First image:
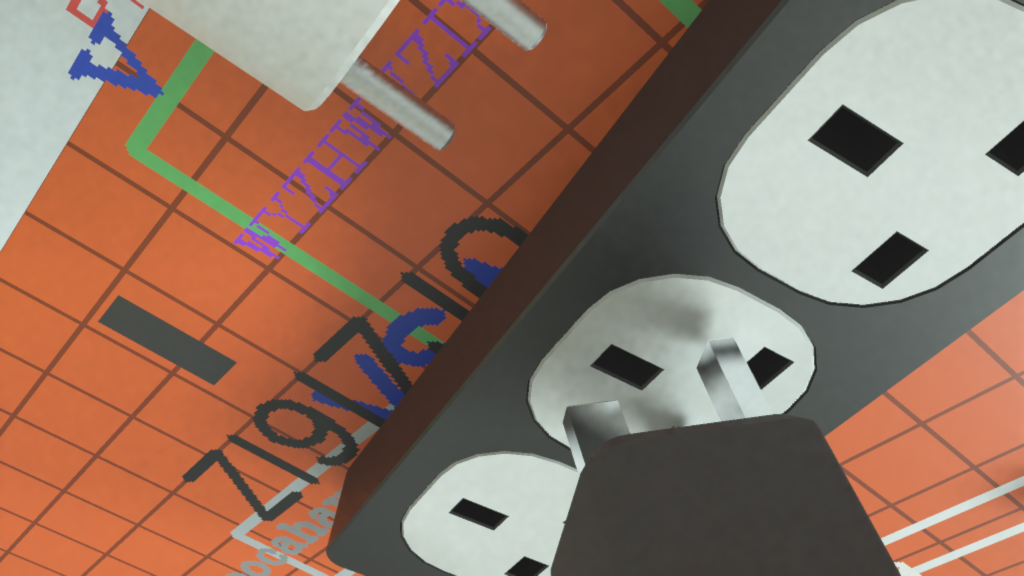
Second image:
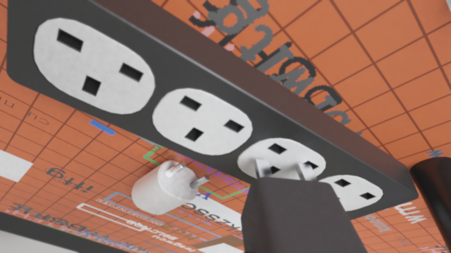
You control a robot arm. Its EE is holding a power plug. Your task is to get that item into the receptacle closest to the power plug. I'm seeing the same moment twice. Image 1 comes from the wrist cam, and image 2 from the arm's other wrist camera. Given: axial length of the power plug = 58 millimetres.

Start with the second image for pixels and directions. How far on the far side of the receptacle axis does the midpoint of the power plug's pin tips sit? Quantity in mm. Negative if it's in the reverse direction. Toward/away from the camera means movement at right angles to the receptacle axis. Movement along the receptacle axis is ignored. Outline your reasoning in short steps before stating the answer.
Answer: The second image: tip at [276, 178], receptacle at [280, 165]
The first image: tip at [636, 402], receptacle at [666, 386]
Let g be the gap along the axis, d the offset away from the second image's camera, and s the offset to the right in the second image
s ≈ -2.2 mm
In the second image it looks 6.4 mm out along the axis: 0.84 g + 0.55 d + 0.01 s = 6.4
In the first image it looks -4.8 mm across the axis (right is positive): -1.0 d + 0.06 s = -4.8
Solving: g = 4.6 mm, d = 4.7 mm
=> 4.7

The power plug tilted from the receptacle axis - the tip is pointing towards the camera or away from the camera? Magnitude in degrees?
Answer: away, 15 deg

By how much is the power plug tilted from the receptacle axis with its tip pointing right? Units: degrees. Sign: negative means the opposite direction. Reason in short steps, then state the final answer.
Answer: Tip at [276, 178]
30 mm back along its center line: [292, 227]
If it were straight, that would be at [279, 236]
The difference has a component of 13.0 px right
At about 2.35 px/mm, that's 13.0 / 2.35 = 5.5 mm
Its back end leans asin(5.5 / 30) = 11° that way, so its tip points left
=> -11

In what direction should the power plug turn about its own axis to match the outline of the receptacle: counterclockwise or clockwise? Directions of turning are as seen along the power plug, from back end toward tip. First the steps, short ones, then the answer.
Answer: Across its tip, its midline runs from [250, 175] to [302, 180]
Matched to the receptacle, that would run from [255, 167] to [296, 188]
So it's rolled about 25° counterclockwise
=> clockwise
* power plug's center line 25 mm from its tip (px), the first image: [696, 556]
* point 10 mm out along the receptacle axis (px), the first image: [671, 437]
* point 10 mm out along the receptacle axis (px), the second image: [281, 182]
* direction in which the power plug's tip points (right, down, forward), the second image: [-0.05, -0.53, 0.84]
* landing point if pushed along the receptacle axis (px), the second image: [276, 170]
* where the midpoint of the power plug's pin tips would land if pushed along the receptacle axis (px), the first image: [634, 380]

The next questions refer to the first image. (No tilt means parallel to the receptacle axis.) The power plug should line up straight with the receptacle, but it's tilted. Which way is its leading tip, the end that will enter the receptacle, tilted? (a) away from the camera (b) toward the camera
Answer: b

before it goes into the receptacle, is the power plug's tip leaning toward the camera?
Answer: yes
